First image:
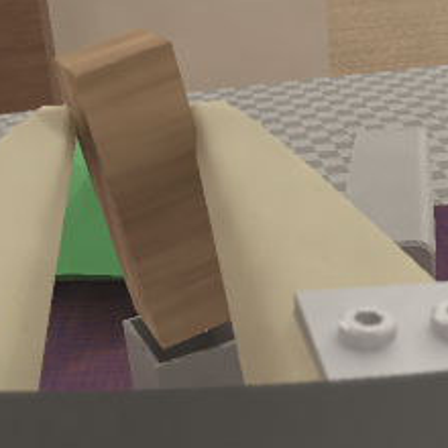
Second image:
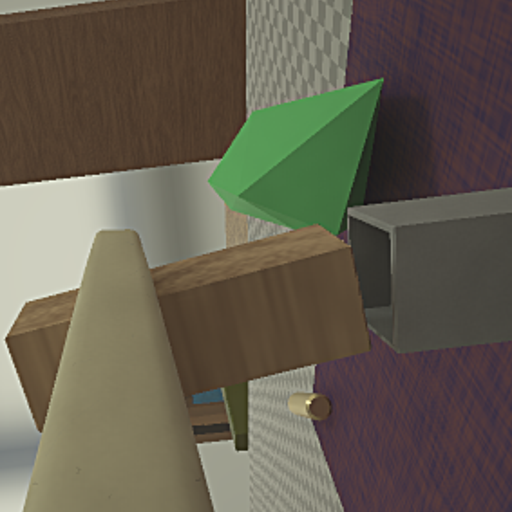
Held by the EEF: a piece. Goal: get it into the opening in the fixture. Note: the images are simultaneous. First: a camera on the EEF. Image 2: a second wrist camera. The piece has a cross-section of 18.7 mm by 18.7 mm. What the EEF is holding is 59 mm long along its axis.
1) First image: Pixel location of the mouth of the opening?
[186, 328]

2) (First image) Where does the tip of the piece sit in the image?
[189, 312]

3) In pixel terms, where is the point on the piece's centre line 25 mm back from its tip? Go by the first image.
[157, 210]

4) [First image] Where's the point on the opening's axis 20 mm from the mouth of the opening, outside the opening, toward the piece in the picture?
[176, 247]

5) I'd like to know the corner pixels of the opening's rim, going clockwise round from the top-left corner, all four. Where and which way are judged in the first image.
[129, 320], [209, 297], [246, 335], [160, 363]

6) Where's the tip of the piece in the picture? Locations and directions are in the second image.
[344, 282]

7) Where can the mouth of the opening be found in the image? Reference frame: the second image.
[369, 275]

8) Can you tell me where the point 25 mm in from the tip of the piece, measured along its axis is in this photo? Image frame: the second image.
[208, 318]

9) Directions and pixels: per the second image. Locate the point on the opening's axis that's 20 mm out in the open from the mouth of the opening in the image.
[260, 288]

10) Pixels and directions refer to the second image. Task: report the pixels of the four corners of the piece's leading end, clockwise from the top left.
[320, 225], [352, 247], [371, 346], [338, 311]

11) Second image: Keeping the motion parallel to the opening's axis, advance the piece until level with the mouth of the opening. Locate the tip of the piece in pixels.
[375, 279]

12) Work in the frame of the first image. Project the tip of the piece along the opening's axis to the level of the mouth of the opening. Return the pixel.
[192, 334]

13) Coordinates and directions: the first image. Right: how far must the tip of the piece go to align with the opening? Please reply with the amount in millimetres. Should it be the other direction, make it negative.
-1.1

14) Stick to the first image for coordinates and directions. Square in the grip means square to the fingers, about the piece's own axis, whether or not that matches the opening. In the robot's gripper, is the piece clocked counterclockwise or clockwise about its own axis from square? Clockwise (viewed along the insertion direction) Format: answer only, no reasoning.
counterclockwise

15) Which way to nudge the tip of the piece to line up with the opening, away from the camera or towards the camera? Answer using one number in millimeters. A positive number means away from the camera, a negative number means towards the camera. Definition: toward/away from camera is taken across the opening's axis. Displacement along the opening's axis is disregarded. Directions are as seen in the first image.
2.9

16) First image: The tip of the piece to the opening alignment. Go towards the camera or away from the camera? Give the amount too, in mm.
2.9 mm away

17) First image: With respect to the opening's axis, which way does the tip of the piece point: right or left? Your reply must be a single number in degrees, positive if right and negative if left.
9

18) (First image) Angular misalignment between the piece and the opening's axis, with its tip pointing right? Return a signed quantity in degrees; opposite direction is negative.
9

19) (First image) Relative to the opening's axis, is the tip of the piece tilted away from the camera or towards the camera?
away

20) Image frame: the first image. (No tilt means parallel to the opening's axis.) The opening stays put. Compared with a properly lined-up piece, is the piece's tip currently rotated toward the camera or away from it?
The tip is rotated 2° away from the camera.

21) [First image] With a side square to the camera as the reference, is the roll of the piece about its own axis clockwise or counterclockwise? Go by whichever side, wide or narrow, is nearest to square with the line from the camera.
counterclockwise
